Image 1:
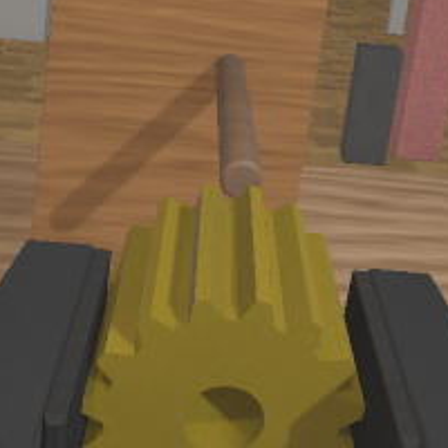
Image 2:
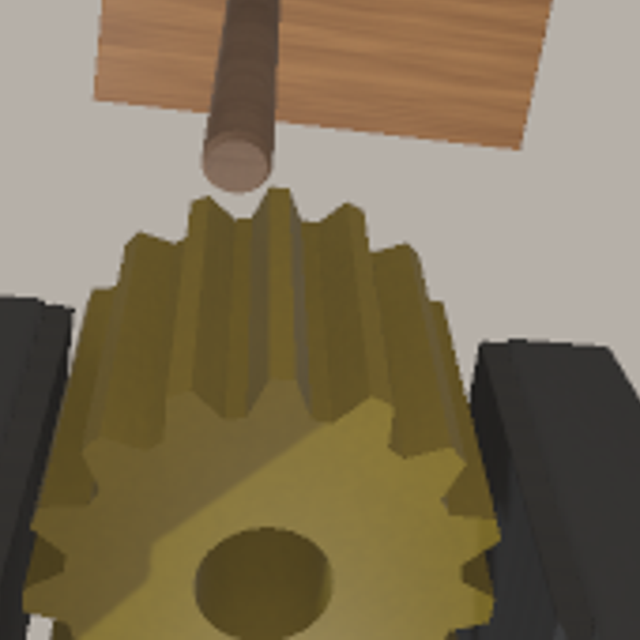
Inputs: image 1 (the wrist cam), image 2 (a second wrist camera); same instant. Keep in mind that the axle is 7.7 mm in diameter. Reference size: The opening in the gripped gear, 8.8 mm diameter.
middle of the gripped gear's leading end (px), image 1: [223, 281]
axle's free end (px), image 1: [241, 181]
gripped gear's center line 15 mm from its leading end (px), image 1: [223, 402]
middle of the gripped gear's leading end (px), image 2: [265, 352]
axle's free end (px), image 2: [236, 166]
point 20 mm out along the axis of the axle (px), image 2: [219, 335]
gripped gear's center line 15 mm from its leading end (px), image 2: [264, 555]
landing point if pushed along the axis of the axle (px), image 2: [273, 170]
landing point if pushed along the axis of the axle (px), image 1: [220, 180]

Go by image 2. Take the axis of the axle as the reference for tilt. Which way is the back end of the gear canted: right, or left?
It's canted right.

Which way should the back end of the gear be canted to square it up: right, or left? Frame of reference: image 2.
It should be canted left.

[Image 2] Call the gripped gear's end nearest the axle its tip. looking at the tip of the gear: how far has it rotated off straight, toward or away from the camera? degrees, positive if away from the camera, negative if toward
+3°

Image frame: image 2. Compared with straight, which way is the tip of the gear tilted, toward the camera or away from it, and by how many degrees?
Away from the camera, 3°

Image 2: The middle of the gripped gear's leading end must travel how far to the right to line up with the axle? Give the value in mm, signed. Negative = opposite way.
-4

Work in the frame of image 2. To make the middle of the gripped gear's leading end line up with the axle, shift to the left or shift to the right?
left
